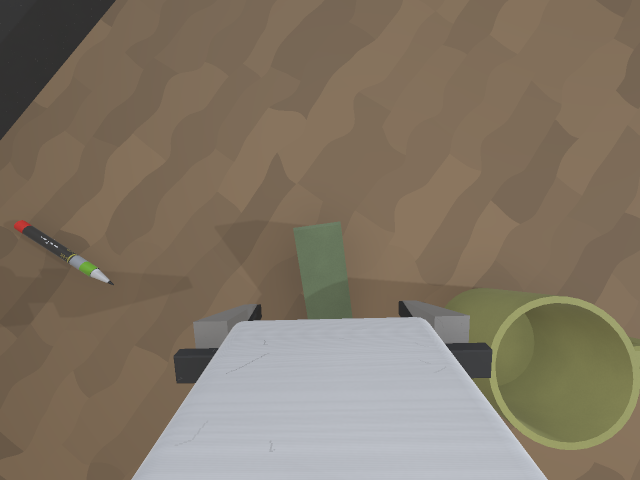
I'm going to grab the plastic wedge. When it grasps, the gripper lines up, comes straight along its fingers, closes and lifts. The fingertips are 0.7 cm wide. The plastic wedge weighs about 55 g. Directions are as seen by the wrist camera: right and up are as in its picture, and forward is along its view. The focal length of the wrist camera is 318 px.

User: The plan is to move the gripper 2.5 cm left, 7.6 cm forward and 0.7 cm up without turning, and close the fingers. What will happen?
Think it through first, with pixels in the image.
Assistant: Open fingertips: [246, 278] and [339, 276]
Their height above the table: 0.7 cm
Way in: a finger hits the plastic wedge at [341, 277].
Answer: A finger hits the plastic wedge on the way in.

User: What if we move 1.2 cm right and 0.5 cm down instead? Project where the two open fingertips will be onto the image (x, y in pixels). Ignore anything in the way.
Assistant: [285, 319] and [422, 316]

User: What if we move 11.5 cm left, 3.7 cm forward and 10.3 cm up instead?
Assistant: [90, 133] and [200, 129]

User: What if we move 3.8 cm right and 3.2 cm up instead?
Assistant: [335, 247] and [472, 244]

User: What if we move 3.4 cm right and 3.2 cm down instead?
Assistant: [327, 372] and [464, 369]
